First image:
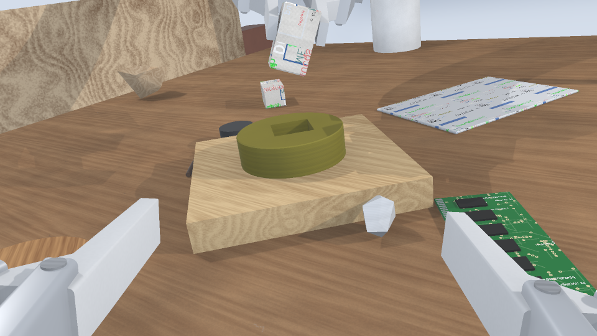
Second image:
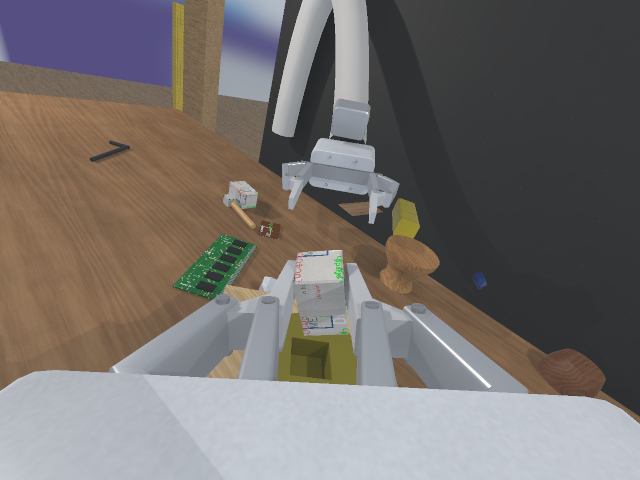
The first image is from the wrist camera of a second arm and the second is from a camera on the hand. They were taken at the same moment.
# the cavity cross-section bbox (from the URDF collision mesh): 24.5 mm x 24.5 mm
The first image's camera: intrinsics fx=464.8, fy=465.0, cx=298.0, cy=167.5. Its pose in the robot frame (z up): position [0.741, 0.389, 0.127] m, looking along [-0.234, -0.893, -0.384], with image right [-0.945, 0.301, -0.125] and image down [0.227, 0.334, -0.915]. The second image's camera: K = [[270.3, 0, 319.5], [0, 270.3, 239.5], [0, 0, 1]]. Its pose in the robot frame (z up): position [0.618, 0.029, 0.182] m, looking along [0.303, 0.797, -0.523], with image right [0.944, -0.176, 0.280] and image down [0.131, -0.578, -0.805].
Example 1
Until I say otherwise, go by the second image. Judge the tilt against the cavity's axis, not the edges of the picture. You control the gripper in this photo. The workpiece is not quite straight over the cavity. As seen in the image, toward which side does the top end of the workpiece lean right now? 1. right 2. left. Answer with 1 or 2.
2
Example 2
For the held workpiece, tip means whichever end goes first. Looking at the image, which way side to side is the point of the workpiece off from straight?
Right
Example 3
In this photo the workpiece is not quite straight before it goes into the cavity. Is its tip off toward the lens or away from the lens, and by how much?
Away from the lens, 11°
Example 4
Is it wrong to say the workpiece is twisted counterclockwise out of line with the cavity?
Yes
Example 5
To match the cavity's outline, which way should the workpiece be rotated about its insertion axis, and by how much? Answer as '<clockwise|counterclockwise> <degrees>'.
counterclockwise 4
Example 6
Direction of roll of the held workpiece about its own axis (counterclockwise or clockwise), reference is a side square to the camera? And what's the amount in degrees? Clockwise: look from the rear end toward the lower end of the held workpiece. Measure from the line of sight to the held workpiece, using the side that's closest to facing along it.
8 deg clockwise
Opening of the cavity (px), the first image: [291, 127]
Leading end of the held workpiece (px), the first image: [285, 70]
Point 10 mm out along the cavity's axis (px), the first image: [289, 112]
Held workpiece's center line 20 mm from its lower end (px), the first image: [294, 36]
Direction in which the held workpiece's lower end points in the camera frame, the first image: [-0.25, 0.92, 0.28]
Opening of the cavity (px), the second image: [310, 357]
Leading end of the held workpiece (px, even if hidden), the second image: [326, 318]
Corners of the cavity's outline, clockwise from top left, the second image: [291, 337], [329, 342], [332, 380], [289, 375]
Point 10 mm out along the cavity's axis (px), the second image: [315, 347]
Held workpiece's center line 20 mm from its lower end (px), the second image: [322, 291]
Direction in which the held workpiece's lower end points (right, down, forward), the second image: [0.11, 0.81, 0.58]
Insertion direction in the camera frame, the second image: [-0.28, 0.81, 0.52]
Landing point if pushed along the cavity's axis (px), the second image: [308, 357]
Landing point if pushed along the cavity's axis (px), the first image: [293, 126]
